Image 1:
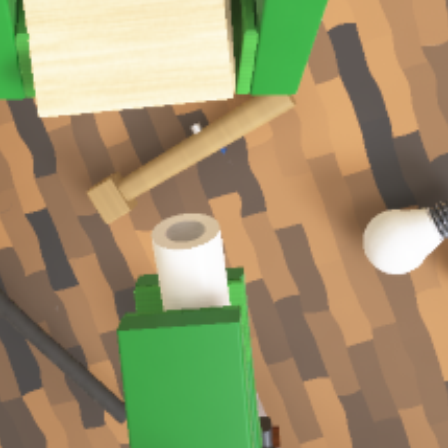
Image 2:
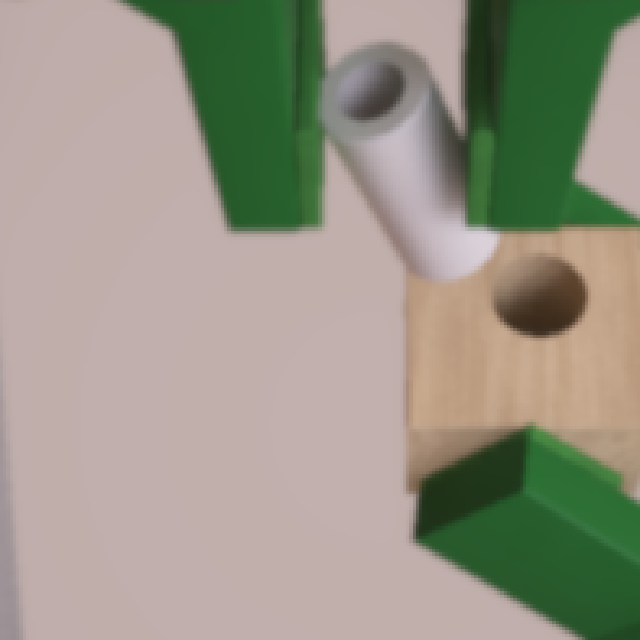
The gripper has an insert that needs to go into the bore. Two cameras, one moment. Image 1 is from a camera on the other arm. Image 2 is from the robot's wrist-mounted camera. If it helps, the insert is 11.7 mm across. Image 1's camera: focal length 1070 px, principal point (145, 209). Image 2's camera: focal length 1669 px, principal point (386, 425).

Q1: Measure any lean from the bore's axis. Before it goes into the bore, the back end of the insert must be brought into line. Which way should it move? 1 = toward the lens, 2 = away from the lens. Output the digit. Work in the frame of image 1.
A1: 1
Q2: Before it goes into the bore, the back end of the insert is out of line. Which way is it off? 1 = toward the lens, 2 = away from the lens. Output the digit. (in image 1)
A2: 2
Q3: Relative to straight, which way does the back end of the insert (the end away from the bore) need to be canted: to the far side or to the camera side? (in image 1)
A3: Camera side
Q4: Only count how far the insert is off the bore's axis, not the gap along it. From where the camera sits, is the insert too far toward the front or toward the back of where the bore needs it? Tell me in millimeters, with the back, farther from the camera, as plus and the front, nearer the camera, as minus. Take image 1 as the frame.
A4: +11 mm
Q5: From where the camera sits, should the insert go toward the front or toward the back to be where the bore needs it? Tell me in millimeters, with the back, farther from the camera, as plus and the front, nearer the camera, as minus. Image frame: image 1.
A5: -11 mm
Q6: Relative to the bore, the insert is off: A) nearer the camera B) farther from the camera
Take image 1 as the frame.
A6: B
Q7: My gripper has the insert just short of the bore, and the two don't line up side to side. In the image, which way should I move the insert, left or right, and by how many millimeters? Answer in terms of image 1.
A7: Left, 8 mm
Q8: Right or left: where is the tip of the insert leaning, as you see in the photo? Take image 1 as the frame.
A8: left
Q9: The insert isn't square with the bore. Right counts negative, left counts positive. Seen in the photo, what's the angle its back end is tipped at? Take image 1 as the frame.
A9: -3°
